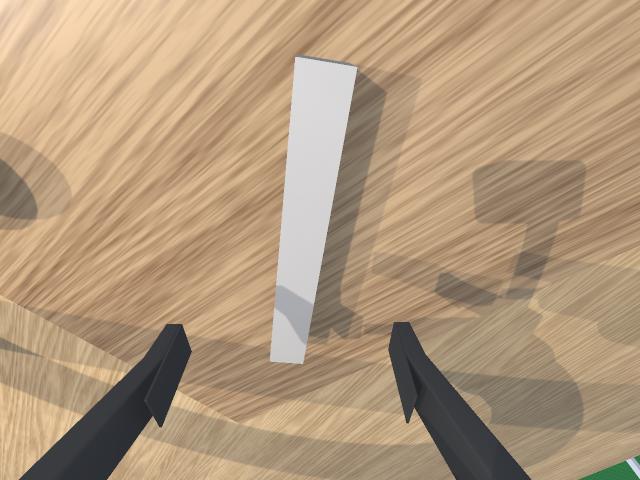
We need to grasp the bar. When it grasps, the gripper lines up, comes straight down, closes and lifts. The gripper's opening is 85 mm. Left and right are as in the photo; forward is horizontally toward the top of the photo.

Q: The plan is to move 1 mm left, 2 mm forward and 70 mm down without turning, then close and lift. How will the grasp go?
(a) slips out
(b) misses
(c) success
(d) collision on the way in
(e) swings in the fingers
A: c

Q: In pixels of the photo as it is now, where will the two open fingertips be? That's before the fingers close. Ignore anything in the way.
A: (224, 241) and (364, 241)

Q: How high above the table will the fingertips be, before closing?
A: 16 mm

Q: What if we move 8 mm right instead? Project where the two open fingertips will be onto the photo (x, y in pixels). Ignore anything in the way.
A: (207, 337) and (410, 335)

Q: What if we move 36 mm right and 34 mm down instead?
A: (281, 282) and (445, 282)

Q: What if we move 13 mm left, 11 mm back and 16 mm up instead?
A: (145, 390) and (363, 387)

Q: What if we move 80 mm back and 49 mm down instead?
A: (239, 355) and (361, 354)

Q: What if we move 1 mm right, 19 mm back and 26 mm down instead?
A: (215, 320) and (377, 319)

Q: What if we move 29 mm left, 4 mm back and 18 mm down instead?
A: (139, 314) and (320, 312)

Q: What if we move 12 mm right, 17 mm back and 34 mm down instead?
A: (239, 307) and (395, 306)

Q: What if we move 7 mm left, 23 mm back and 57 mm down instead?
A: (217, 286) and (355, 285)
